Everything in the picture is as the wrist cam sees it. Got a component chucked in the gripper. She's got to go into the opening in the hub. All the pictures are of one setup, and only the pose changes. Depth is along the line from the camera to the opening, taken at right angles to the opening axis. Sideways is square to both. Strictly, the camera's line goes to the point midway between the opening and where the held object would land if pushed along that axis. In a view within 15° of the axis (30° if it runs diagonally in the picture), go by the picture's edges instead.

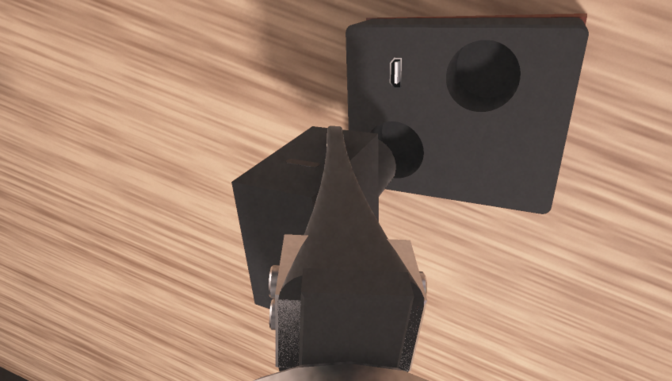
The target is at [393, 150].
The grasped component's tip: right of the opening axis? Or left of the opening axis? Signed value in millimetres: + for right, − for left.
-6
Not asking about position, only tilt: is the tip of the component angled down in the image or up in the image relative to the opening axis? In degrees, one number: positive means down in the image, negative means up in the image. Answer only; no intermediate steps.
-1.6

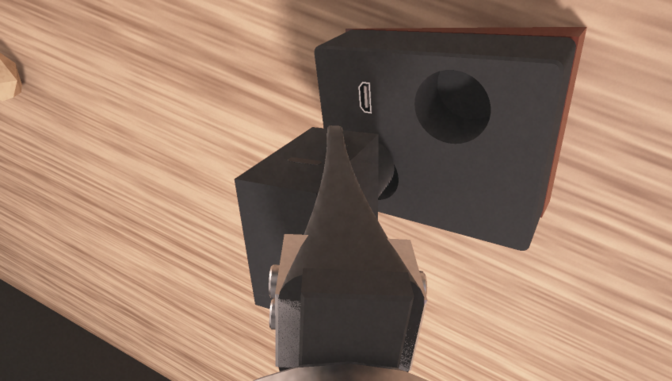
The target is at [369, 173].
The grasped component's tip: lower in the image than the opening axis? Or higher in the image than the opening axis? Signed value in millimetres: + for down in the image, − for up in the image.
-4
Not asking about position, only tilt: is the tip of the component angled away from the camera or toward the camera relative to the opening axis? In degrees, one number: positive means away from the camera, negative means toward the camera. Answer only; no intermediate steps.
10.5

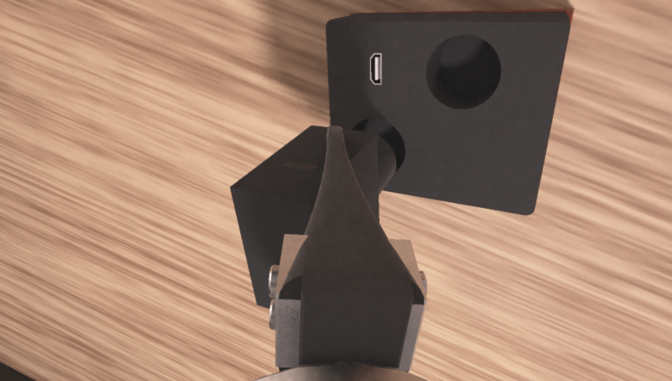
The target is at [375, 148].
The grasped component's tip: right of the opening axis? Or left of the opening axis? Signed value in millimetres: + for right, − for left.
2
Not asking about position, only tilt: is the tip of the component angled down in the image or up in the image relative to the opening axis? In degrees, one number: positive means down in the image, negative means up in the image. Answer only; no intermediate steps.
-4.1

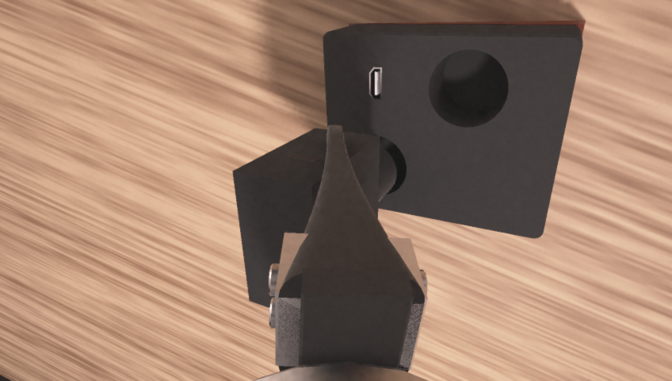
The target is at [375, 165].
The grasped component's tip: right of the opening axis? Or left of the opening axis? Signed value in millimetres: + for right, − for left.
-1
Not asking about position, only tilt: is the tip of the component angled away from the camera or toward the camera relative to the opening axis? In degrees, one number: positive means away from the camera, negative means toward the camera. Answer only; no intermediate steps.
1.5

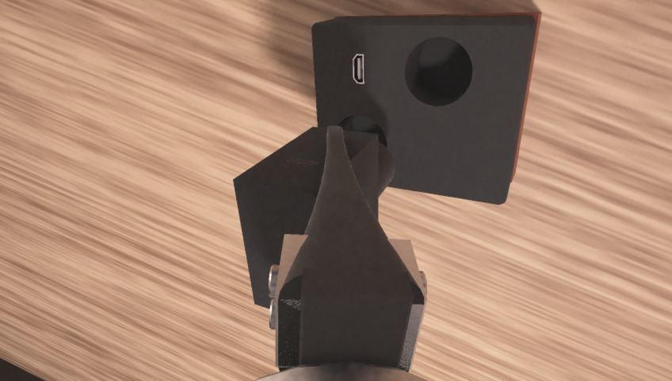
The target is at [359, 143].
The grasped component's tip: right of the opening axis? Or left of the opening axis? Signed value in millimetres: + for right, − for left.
16
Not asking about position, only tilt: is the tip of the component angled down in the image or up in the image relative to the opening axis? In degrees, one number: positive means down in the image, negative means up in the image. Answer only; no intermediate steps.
-0.5

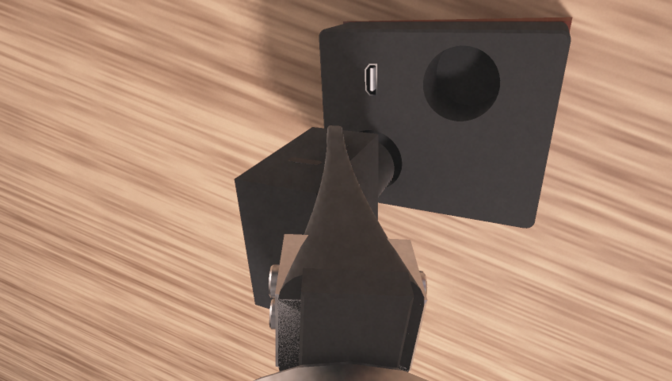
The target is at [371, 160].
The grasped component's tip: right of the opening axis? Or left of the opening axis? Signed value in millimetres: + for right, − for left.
0
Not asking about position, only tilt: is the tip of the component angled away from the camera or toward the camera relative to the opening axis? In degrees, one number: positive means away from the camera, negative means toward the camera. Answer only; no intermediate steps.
0.0

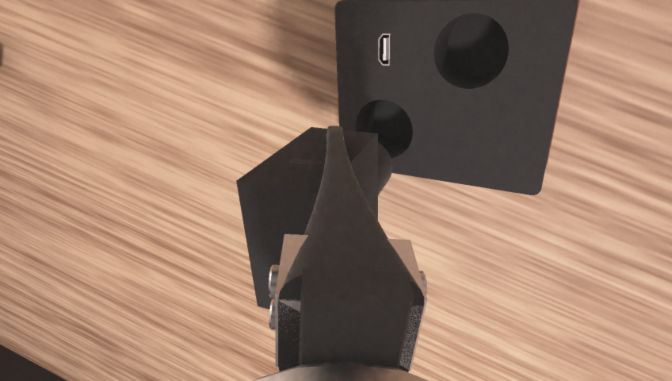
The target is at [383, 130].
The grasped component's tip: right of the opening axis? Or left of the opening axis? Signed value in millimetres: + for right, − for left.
0
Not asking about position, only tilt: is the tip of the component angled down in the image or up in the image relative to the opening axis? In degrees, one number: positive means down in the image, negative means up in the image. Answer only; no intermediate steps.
-0.5

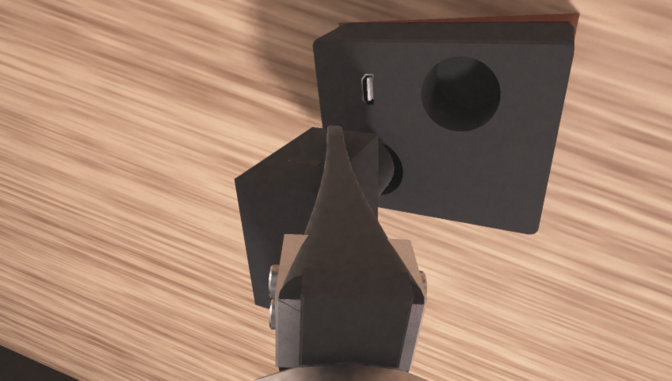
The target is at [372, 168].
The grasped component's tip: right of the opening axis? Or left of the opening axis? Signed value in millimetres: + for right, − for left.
-3
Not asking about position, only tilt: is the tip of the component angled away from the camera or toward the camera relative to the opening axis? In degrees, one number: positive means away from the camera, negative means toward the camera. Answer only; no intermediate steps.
5.6
